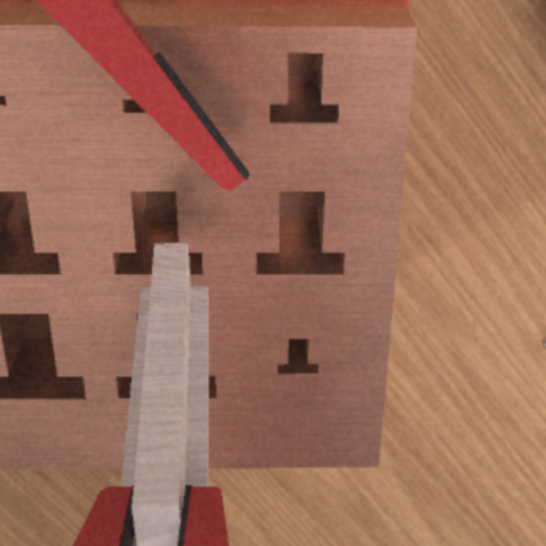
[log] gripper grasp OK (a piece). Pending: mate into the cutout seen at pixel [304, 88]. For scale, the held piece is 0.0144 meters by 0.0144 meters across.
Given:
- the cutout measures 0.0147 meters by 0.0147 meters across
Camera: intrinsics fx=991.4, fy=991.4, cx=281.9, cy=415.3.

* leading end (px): [173, 273]
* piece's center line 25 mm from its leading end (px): [169, 341]
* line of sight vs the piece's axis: 31°
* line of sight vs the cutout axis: 18°
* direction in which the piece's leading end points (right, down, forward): [-0.06, -0.64, 0.77]
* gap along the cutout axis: 19 mm
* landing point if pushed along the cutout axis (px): [178, 234]
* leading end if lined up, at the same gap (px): [309, 120]
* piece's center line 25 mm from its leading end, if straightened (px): [165, 333]
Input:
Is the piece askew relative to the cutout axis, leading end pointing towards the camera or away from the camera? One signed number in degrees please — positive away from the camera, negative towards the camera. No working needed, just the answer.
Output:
-4
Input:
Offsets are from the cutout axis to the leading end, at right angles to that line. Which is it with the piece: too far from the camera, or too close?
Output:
Too far from the camera, 34 mm.
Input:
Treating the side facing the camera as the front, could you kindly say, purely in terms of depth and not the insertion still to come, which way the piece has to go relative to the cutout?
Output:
Toward the front
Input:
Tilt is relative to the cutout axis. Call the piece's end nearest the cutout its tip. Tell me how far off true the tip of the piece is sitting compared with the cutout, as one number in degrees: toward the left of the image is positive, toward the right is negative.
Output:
2°
